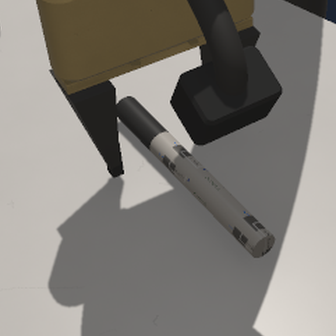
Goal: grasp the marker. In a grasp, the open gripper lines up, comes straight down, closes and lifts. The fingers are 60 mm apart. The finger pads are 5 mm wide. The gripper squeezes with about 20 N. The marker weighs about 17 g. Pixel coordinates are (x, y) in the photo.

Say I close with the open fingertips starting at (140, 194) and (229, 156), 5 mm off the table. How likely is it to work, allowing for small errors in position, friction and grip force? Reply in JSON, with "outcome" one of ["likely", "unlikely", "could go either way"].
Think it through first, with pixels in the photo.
Way in: clear.
The fingers overlap it by 11 mm from their tips.
Width at the pads: 16 mm
Once gripped, the pads press on it about 5° from head-on.
Weight: about 17 g
Center of mass: (189, 171), 1 mm horizontally from the middle of where it's gripped
The pads can hold that.
Answer: {"outcome": "likely"}
